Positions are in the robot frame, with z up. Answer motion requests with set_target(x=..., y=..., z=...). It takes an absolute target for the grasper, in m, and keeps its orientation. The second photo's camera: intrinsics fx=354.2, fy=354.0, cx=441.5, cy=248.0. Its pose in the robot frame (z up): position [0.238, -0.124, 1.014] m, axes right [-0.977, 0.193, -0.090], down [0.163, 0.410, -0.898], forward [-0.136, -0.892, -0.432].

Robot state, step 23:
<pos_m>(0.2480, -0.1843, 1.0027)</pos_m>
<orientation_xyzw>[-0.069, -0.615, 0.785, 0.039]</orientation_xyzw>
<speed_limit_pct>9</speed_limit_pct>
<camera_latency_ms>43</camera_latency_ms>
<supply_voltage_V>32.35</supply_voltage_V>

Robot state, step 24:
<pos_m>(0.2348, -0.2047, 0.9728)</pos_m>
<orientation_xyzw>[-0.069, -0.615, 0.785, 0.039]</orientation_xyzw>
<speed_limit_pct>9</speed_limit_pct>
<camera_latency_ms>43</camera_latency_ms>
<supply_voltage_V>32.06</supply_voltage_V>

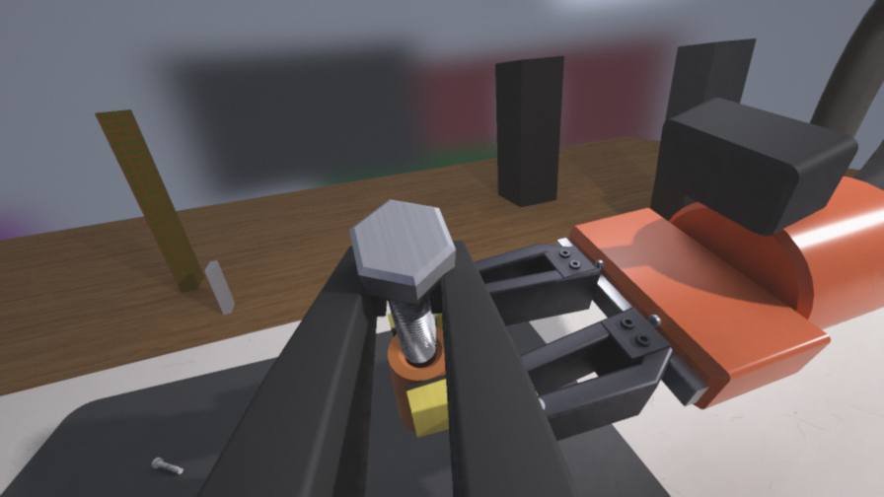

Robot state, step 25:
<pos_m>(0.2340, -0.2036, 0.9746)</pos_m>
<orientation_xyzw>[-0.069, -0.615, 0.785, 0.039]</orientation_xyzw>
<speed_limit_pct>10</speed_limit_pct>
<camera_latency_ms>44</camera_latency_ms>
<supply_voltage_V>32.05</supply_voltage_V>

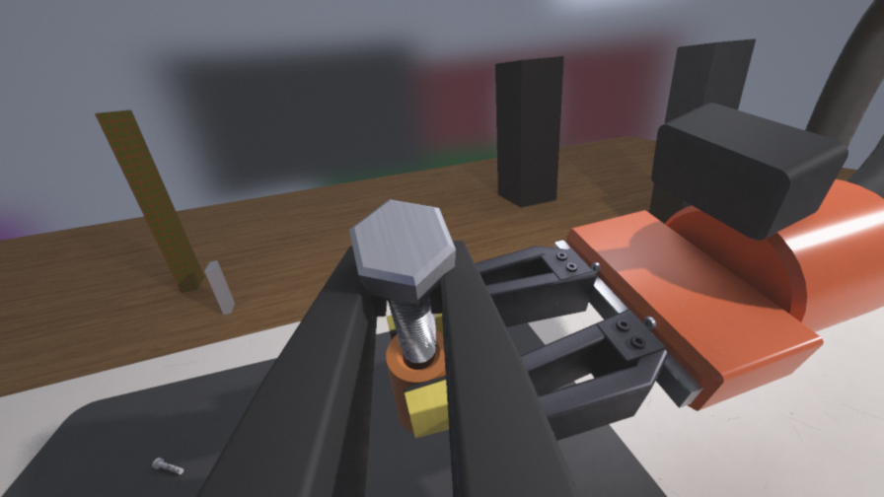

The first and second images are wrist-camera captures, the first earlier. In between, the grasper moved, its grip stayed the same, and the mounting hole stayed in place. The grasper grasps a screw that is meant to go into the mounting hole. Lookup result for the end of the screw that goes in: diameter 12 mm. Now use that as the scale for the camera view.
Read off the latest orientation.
[-0.069, -0.615, 0.785, 0.039]
